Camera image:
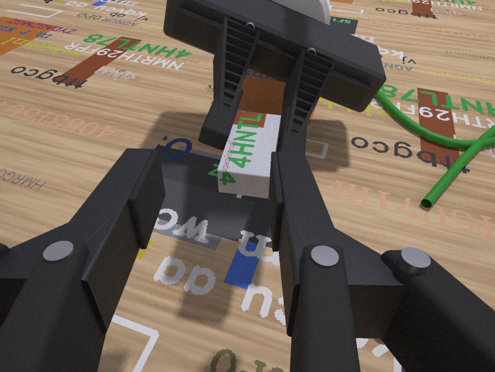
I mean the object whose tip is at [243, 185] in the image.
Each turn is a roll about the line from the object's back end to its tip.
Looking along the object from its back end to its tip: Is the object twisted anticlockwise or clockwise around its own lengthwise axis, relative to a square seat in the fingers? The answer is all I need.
clockwise
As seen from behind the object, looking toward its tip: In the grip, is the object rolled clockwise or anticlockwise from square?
clockwise
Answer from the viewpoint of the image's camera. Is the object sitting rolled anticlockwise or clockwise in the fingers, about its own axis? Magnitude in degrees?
17 degrees anticlockwise
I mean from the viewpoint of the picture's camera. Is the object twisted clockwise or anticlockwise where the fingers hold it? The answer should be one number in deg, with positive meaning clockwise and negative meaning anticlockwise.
-17
